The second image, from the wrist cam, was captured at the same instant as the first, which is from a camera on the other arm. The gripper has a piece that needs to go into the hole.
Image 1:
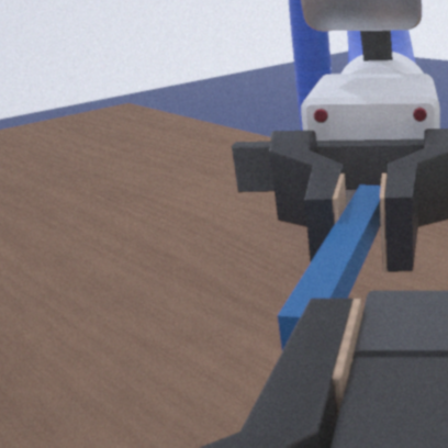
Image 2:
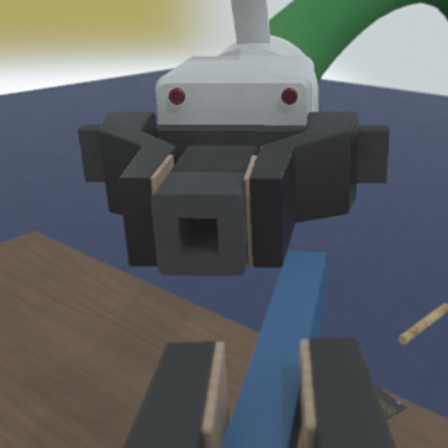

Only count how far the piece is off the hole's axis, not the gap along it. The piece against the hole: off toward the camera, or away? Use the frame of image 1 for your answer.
away
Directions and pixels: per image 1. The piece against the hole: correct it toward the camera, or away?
toward the camera
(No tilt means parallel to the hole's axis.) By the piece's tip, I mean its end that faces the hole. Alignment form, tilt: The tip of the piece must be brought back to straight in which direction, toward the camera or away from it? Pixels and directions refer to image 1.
The tip must be brought back 2° toward the camera.
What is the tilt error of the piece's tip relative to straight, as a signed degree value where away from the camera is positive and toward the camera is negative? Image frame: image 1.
+2°
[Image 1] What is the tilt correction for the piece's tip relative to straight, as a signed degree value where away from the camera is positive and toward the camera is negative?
-2°
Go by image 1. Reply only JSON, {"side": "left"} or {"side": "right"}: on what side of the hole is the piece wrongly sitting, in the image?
{"side": "left"}
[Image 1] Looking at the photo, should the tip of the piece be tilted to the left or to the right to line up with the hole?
To the right.
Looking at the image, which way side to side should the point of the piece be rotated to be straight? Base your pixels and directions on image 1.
Right
